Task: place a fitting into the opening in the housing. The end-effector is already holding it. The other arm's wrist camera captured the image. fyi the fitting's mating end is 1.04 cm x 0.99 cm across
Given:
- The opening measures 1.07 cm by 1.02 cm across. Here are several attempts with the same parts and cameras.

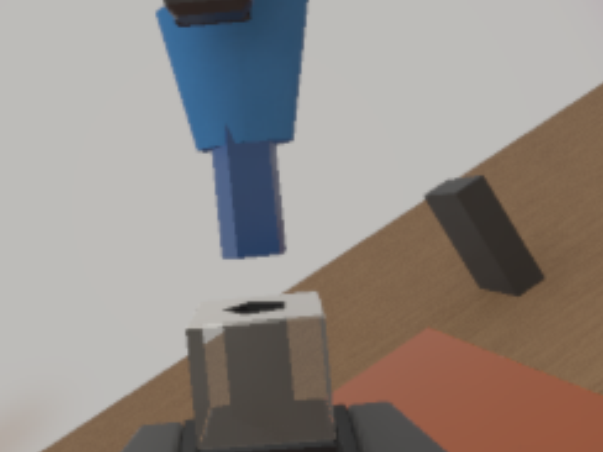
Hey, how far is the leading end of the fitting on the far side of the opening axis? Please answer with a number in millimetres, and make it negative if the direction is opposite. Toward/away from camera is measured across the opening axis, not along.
-1.3
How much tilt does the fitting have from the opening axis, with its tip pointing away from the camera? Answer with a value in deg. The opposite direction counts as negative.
-5
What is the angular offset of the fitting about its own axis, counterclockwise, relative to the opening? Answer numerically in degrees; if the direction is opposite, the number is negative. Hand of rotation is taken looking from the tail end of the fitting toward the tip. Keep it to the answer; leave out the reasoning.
-9
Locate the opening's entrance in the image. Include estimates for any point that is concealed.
(256, 307)
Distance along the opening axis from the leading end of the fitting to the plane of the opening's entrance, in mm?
8.2 mm

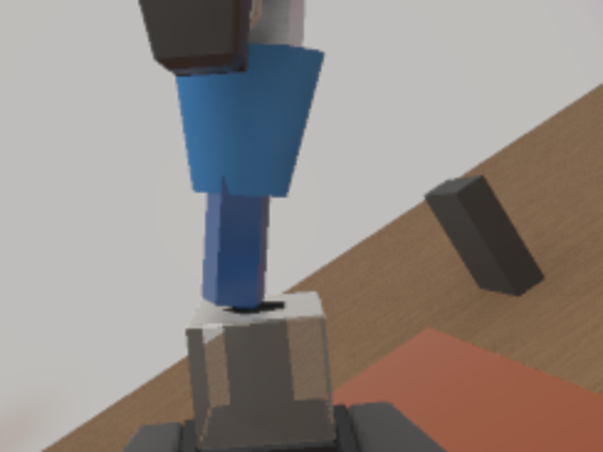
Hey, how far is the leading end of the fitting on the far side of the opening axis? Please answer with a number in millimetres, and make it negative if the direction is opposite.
2.2
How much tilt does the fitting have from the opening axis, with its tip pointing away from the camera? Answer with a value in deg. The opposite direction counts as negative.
0
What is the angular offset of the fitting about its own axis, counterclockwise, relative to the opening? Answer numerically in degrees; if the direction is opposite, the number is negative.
-10
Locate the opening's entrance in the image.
(256, 307)
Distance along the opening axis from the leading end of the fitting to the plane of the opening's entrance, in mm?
0.8 mm
